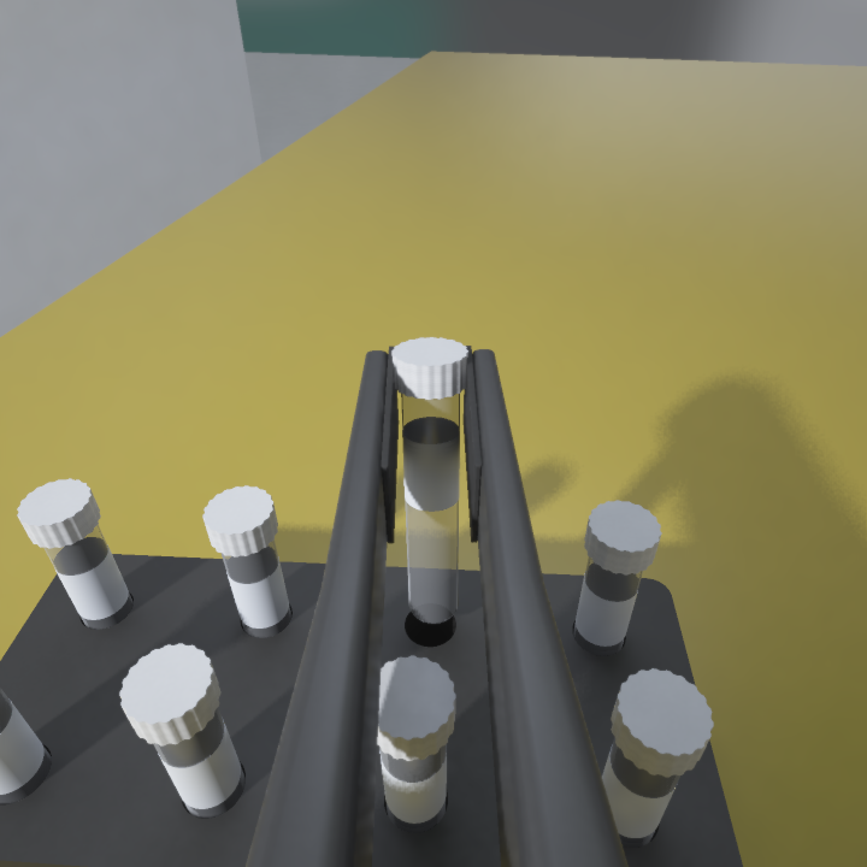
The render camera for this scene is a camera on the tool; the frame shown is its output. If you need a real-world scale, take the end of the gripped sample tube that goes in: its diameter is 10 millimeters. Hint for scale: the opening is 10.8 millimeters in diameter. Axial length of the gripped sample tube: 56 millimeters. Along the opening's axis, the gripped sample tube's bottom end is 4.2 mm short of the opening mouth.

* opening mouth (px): (430, 624)
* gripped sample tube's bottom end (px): (433, 607)
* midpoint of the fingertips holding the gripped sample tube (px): (430, 385)
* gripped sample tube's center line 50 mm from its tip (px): (430, 385)
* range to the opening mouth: 14.5 cm
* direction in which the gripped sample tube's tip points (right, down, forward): [0.01, 0.88, 0.48]
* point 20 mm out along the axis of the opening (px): (429, 560)
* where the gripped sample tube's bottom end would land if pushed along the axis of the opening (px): (433, 620)
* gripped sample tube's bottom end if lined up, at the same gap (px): (430, 611)
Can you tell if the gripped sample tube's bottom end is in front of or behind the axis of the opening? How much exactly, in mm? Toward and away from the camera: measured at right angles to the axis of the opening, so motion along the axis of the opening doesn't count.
behind, 1.1 mm
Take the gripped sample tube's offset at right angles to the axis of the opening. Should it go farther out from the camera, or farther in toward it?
Farther in toward the camera, 1.1 mm.
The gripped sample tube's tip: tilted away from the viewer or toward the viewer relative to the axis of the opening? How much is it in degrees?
toward, 9°
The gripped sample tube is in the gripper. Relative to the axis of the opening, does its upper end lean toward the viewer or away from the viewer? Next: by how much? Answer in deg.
away, 9°
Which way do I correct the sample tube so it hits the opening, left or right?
left
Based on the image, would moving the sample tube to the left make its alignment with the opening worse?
No
